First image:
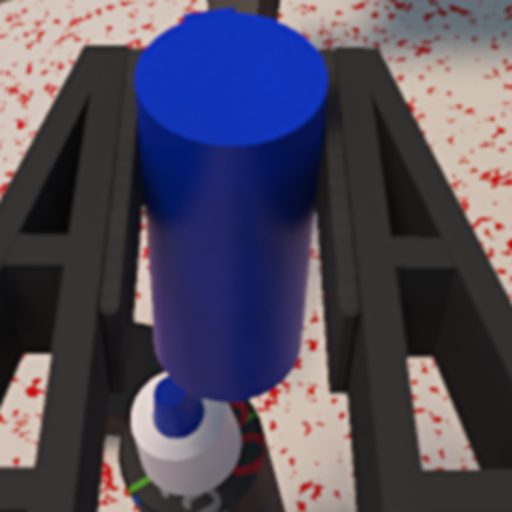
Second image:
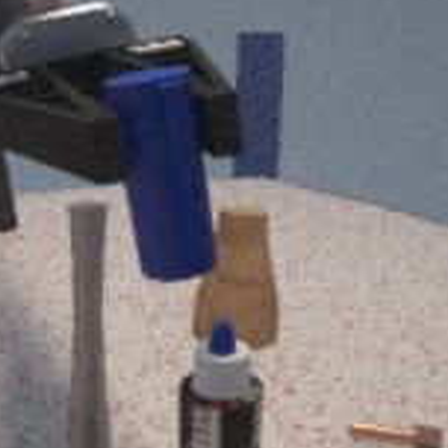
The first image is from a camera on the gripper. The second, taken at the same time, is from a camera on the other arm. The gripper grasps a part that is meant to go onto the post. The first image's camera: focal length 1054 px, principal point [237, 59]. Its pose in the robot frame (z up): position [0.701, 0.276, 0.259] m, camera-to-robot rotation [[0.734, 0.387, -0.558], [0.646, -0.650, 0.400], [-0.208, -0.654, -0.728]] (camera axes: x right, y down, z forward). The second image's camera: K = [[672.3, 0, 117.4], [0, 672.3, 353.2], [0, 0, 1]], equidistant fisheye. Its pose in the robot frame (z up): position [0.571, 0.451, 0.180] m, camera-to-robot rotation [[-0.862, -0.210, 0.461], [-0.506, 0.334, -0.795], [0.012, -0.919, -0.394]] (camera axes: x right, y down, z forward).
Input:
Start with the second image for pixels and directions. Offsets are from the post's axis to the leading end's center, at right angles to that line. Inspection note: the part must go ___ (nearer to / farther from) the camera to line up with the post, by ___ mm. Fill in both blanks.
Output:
Farther from, 2.0 mm
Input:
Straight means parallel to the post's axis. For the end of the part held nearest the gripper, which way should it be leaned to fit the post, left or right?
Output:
right
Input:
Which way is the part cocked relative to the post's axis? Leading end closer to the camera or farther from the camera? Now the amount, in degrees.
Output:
Farther, 5°
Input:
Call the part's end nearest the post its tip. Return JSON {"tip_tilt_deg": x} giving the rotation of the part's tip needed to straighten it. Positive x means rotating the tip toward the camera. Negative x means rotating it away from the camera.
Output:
{"tip_tilt_deg": 5}
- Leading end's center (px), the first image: [228, 335]
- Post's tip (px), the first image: [169, 390]
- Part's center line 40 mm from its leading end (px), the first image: [230, 122]
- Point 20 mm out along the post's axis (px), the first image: [141, 318]
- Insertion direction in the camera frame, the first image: [0.14, 0.69, 0.71]
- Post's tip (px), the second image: [222, 324]
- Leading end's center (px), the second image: [179, 265]
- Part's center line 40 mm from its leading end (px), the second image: [151, 105]
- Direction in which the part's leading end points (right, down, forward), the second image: [0.19, 0.84, 0.51]
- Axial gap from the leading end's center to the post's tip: 16.7 mm
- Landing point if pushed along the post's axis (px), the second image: [180, 327]
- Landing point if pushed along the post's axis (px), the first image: [245, 395]
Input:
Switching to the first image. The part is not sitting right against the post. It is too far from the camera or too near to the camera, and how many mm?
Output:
Too near to the camera, by 4.8 mm.
